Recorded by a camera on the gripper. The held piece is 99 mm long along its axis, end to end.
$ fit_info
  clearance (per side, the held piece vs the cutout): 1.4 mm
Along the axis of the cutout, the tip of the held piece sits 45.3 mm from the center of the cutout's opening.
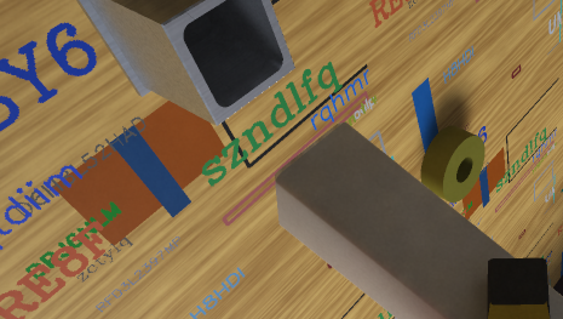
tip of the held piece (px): (308, 171)
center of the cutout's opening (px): (237, 49)
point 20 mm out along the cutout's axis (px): (294, 76)
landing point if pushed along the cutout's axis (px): (169, 97)
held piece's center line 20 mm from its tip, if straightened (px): (379, 209)
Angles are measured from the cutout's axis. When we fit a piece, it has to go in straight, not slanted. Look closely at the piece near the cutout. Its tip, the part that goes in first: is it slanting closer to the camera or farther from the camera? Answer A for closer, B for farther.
A
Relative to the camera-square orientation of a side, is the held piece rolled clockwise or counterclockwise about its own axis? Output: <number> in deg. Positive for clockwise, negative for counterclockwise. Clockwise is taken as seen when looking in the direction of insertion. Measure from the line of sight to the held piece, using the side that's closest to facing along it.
25
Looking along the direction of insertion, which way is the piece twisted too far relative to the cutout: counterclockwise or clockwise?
clockwise
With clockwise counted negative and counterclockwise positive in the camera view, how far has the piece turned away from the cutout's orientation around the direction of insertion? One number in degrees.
-2°
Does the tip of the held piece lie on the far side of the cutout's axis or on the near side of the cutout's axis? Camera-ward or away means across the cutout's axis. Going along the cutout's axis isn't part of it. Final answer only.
near side
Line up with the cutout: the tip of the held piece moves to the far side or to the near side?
far side
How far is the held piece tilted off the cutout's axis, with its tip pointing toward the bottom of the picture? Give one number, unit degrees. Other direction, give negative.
-12
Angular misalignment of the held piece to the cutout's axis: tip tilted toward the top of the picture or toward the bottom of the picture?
up
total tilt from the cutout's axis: 21°
